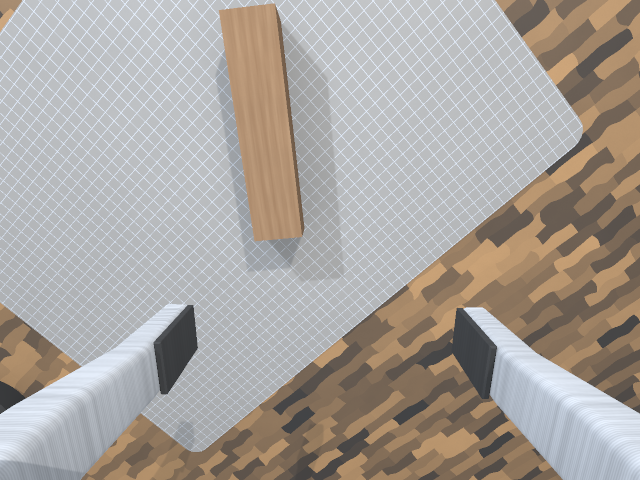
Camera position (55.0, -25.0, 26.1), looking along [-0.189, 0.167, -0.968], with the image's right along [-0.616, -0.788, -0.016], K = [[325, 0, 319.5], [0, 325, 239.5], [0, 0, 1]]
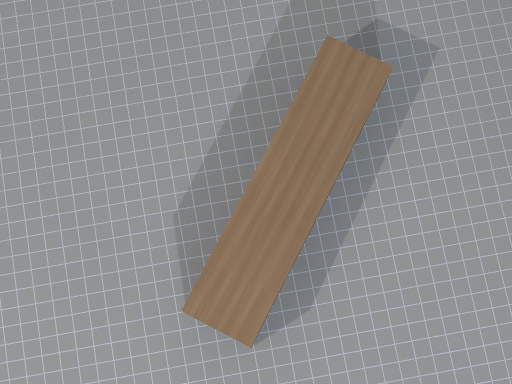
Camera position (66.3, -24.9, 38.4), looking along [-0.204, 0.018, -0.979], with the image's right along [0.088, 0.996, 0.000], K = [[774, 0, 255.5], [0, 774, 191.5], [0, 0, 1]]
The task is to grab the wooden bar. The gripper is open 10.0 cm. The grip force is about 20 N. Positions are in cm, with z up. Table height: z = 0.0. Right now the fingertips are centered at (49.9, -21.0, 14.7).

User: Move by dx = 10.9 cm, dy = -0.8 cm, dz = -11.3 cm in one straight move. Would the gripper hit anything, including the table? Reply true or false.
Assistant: false

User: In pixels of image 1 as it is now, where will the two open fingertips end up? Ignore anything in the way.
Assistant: (157, 115) and (308, 116)

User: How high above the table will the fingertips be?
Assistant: 3.4 cm

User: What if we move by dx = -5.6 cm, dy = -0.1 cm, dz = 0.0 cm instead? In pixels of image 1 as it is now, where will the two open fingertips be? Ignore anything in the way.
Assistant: (288, 419) and (527, 423)

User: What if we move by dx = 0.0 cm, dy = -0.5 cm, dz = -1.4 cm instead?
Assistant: (217, 303) and (451, 305)

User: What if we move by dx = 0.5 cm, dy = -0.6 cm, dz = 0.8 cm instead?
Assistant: (189, 318) and (467, 321)

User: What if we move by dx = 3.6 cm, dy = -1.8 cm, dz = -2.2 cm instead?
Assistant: (188, 217) and (424, 218)

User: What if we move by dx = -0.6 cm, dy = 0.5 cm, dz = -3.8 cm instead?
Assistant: (226, 302) and (422, 304)

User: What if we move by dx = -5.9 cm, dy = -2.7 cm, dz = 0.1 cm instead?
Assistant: (343, 394) and (591, 398)

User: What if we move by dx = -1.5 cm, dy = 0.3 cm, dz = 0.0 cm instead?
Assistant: (215, 358) and (466, 361)

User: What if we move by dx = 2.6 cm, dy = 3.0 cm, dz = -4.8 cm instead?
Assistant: (156, 276) and (344, 278)
